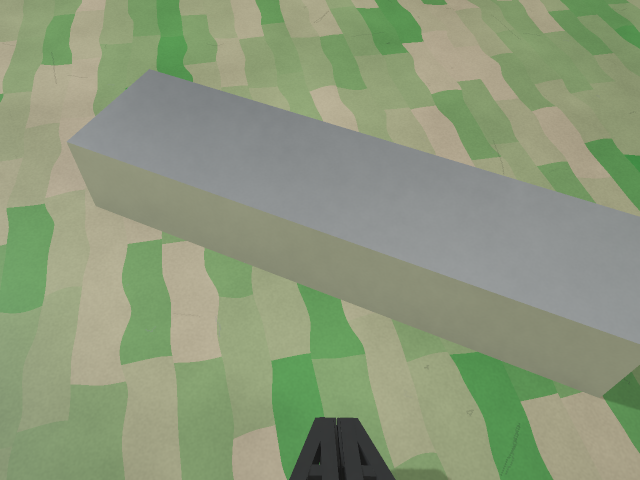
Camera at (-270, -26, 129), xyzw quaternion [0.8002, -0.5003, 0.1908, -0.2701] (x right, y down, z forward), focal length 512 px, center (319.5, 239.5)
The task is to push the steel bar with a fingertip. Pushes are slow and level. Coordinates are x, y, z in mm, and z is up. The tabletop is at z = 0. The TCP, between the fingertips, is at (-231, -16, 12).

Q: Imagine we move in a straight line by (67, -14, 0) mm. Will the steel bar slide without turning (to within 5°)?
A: No
